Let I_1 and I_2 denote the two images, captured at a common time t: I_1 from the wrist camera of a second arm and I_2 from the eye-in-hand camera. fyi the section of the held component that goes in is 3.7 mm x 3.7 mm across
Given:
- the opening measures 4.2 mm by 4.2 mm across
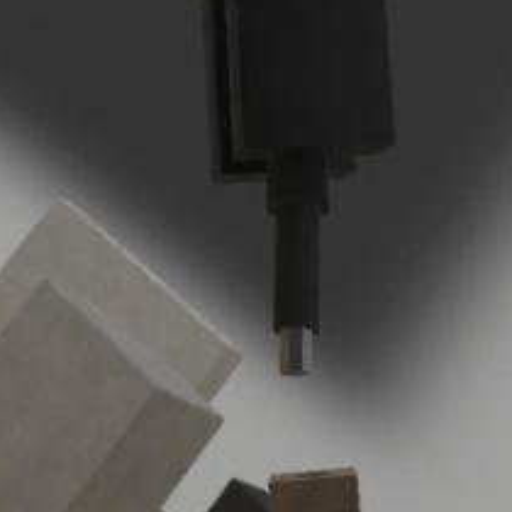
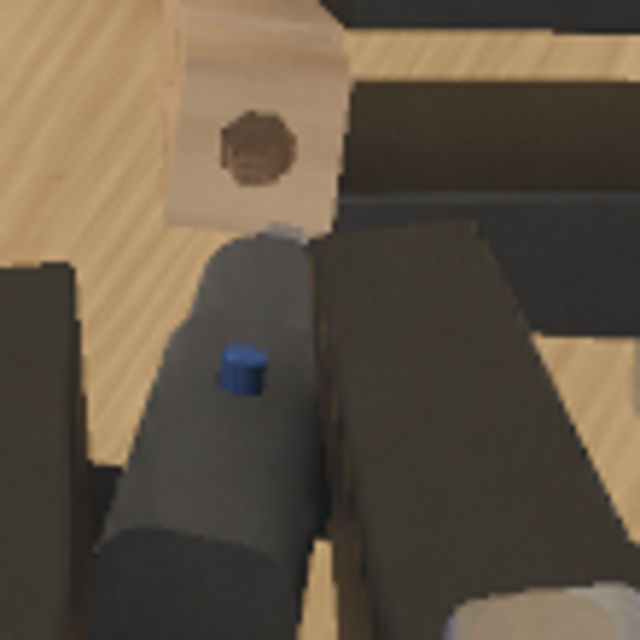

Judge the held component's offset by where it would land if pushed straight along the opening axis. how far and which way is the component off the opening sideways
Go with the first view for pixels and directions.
1.2 mm left

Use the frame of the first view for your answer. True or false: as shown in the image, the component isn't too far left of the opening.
False
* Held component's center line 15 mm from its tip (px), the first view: (297,243)
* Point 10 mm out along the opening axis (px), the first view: (306,381)
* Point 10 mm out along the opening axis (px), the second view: (268,227)
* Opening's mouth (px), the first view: (312,474)
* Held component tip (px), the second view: (281,258)
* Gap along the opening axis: 10.9 mm
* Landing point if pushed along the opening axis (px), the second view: (268,172)
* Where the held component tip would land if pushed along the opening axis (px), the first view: (302,476)

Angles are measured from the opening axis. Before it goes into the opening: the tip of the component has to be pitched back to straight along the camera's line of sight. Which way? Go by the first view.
Away from the lens

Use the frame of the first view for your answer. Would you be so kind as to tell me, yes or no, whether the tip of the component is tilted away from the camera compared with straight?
No

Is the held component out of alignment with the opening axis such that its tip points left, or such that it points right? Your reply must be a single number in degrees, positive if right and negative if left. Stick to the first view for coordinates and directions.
-5

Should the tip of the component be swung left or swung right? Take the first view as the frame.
It should be swung right.
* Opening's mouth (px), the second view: (257,150)
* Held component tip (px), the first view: (295,373)

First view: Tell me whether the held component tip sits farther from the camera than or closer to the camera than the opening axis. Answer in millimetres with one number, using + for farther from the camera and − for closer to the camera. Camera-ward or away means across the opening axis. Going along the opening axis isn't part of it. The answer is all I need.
-0.8
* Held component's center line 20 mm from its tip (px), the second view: (244,407)
